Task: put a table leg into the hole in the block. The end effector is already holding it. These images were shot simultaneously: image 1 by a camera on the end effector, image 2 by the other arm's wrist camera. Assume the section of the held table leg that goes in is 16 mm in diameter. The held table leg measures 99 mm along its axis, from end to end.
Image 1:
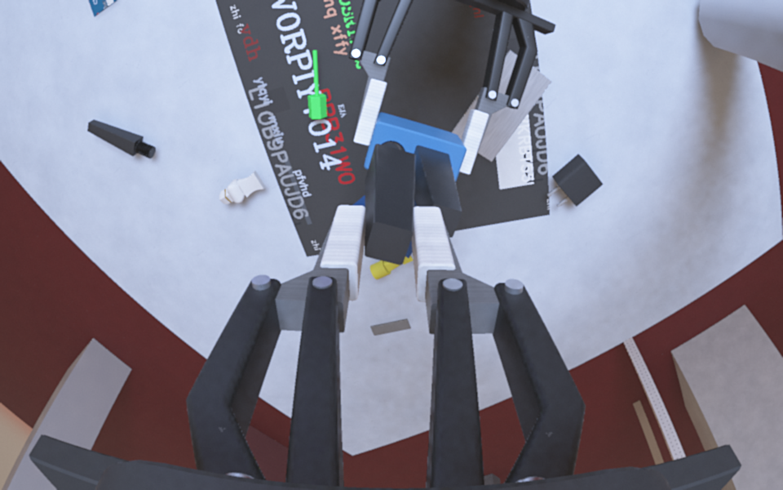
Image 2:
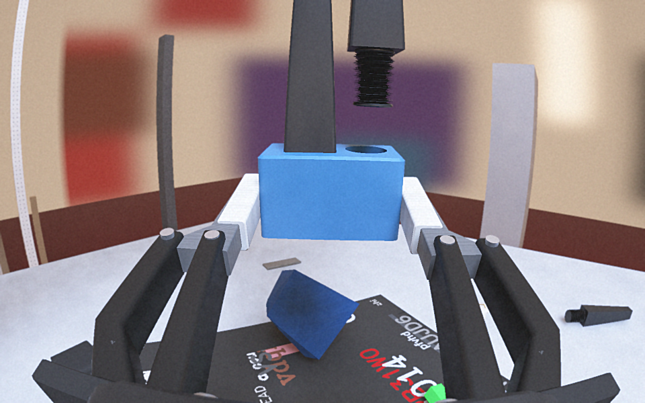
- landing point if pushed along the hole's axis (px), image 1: (390, 147)
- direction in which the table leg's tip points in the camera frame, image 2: [-0.02, 0.95, 0.32]
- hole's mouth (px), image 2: (366, 149)
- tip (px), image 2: (372, 106)
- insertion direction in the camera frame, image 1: [-0.01, -0.47, 0.88]
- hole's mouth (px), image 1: (391, 155)

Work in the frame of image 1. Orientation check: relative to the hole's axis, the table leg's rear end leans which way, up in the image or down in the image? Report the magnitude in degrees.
0 degrees
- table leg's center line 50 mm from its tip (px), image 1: (389, 188)
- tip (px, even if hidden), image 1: (390, 155)
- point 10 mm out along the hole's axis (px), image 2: (367, 125)
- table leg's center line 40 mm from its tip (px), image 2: (375, 5)

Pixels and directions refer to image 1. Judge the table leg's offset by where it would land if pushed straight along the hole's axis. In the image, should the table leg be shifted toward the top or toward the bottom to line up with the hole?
Toward the bottom

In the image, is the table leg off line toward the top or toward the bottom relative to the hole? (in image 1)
Toward the top

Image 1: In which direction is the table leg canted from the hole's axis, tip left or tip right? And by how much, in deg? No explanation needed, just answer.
0 degrees
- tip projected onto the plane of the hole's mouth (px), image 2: (370, 151)
